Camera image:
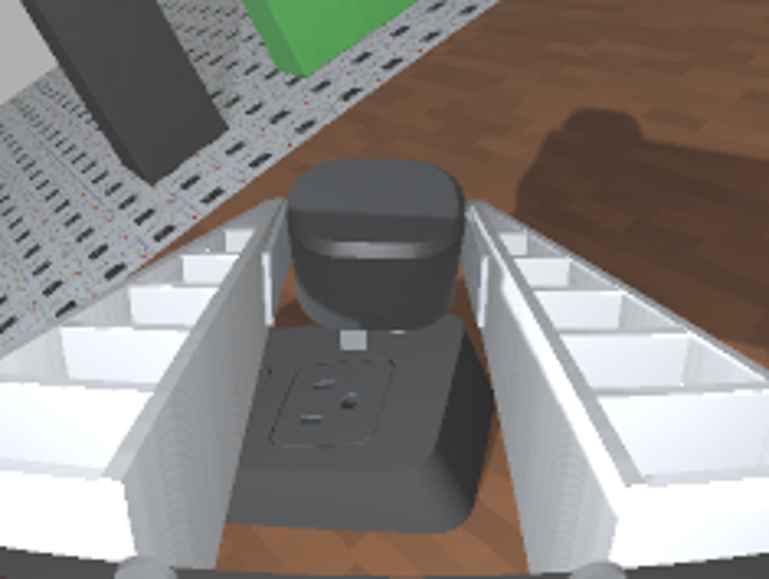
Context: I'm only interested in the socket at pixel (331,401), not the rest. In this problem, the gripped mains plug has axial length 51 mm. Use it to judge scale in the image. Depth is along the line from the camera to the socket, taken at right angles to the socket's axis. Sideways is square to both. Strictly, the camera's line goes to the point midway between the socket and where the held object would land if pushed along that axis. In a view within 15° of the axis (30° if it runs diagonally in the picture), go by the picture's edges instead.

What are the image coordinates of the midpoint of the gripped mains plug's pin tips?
(375, 326)

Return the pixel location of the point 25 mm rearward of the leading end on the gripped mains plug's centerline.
(375, 271)

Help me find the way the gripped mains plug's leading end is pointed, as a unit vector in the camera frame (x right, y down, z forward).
[0.00, 0.60, 0.80]

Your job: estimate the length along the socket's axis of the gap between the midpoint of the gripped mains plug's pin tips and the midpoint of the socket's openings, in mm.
24.8 mm

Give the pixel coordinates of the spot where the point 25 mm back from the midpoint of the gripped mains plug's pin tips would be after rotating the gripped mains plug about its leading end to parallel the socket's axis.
(334, 254)

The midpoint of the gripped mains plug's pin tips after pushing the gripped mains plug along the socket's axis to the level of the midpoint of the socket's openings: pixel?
(410, 387)

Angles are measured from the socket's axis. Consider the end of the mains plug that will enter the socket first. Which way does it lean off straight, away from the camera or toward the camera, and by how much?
Away from the camera, 25°

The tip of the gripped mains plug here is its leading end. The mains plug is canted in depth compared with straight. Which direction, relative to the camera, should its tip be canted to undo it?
Toward the camera

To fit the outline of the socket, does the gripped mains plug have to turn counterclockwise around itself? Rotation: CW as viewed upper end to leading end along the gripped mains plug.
no

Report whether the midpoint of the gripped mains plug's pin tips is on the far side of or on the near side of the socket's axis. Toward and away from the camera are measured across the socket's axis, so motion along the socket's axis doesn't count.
near side

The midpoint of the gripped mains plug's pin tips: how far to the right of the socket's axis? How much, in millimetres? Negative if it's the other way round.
20.5

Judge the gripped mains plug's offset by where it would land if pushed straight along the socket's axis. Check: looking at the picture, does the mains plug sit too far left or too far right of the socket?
Too far right

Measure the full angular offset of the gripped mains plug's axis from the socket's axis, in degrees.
28°
